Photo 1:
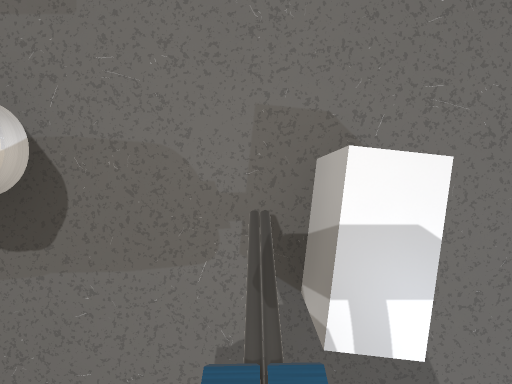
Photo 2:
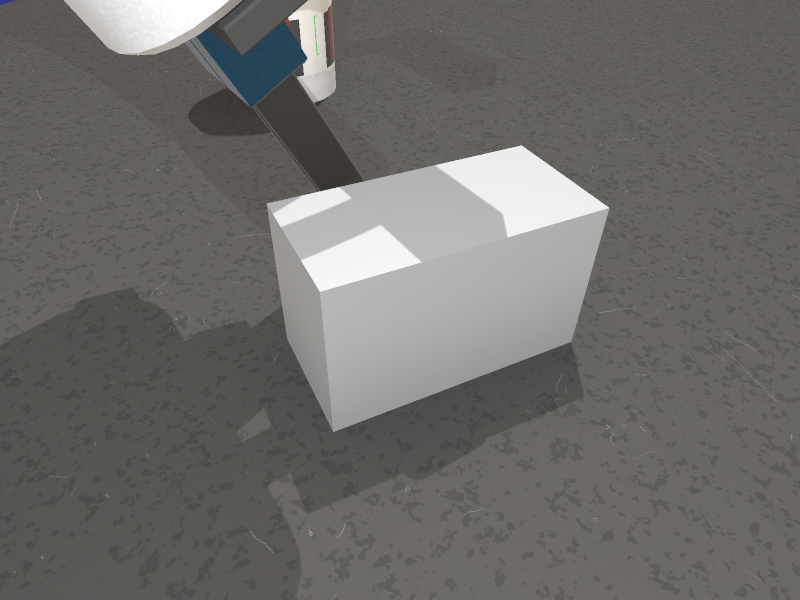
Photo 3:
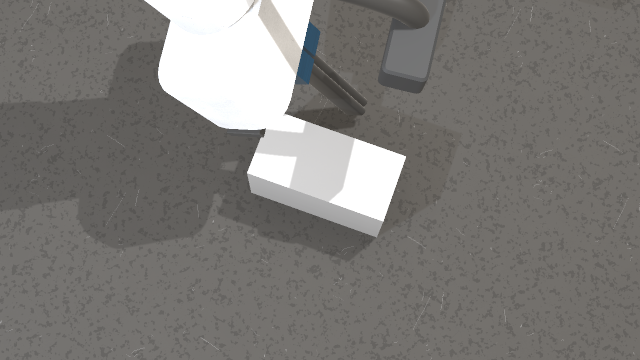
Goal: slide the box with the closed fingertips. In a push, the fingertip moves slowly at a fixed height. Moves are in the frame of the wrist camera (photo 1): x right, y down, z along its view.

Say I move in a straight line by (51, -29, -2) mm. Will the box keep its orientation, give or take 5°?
No

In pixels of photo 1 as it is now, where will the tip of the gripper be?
(343, 172)

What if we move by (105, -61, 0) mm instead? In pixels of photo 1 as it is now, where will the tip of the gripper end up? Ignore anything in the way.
(431, 119)

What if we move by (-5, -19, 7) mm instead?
(252, 188)

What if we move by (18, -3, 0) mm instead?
(288, 214)
